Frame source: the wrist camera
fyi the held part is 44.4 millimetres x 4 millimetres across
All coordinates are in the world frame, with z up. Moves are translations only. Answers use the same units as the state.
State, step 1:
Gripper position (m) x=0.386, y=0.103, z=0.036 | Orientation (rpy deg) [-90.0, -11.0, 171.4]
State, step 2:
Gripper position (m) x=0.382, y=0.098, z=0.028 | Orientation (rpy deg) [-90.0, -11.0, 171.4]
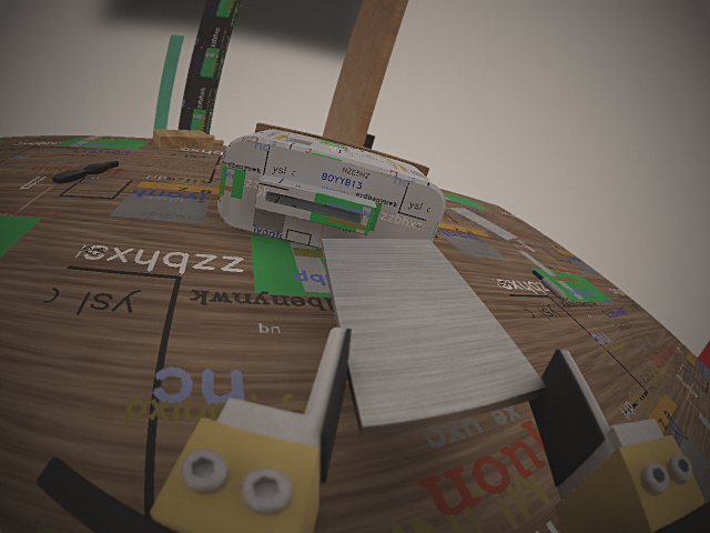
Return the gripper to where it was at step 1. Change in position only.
x=0.004, y=0.005, z=0.008

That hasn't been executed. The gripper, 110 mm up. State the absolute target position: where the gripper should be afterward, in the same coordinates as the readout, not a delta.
x=0.382, y=0.098, z=0.138
